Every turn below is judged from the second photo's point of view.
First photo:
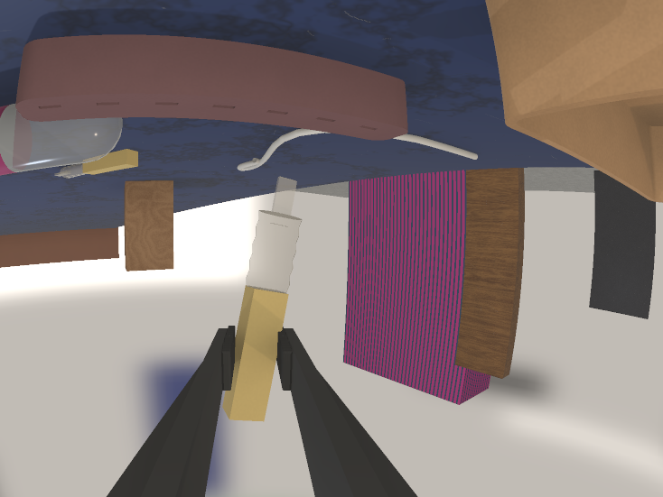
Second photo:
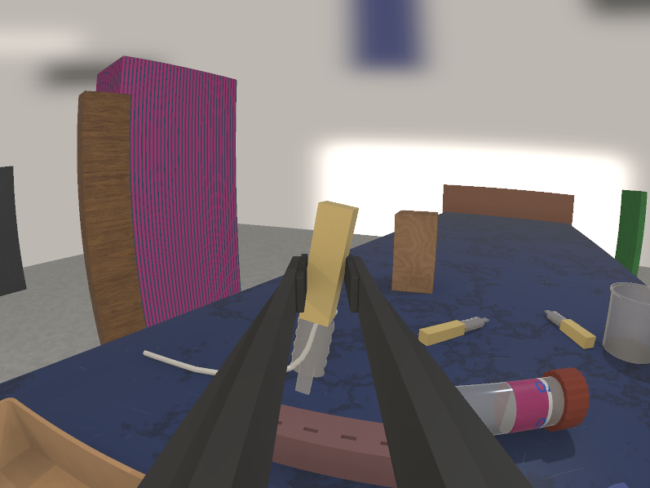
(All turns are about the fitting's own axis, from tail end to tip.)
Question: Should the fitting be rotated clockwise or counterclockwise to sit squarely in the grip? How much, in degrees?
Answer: 16.9 degrees counterclockwise
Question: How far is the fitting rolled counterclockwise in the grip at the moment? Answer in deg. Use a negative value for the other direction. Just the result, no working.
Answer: -16.9
